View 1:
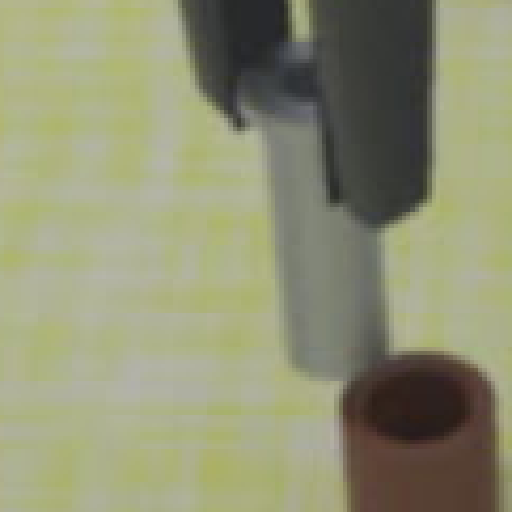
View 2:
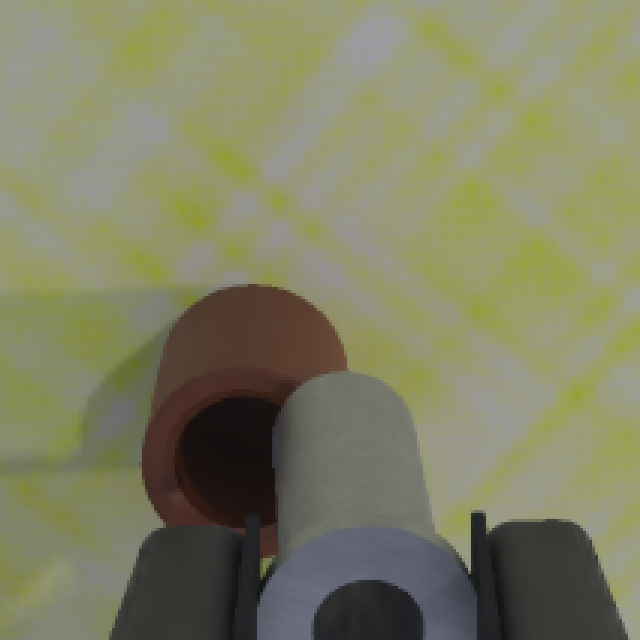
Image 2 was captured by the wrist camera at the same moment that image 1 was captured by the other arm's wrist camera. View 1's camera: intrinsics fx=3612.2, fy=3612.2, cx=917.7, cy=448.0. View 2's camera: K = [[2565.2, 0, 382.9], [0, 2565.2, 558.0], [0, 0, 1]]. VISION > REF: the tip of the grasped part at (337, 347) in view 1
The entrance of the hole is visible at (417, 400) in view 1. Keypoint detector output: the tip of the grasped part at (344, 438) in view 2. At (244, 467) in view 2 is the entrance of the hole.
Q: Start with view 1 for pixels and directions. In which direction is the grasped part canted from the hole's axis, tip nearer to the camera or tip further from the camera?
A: nearer
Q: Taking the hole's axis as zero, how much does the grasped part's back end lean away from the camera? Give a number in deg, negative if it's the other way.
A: 3
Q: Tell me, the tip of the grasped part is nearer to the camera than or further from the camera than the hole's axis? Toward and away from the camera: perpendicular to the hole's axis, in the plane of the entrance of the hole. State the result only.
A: further
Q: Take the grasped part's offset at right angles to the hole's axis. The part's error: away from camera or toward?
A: Away from the camera.
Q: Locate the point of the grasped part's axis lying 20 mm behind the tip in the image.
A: (322, 176)
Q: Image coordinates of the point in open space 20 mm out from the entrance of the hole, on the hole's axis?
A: (406, 240)
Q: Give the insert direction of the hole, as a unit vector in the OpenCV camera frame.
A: [-0.05, 0.72, 0.69]
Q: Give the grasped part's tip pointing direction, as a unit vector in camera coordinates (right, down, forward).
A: [-0.04, 0.76, 0.65]
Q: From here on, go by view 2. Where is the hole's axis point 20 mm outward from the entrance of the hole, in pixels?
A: (233, 576)
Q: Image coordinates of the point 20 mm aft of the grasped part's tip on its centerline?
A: (358, 556)
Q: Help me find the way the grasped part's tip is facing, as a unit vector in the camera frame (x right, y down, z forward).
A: [-0.06, -0.42, 0.91]
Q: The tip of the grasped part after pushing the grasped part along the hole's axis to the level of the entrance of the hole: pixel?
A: (344, 420)
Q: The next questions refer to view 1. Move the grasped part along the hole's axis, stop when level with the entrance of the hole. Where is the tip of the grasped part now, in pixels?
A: (340, 377)
